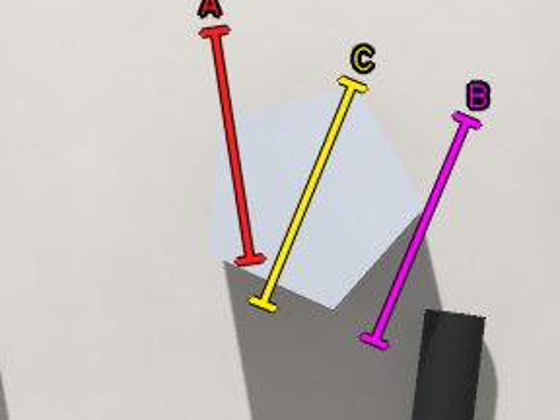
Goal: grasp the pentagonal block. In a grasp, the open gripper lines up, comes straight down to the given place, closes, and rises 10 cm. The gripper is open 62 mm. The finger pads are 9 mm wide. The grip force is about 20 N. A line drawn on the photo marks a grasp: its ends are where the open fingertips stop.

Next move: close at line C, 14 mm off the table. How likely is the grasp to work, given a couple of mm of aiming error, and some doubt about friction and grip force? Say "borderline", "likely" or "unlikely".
likely
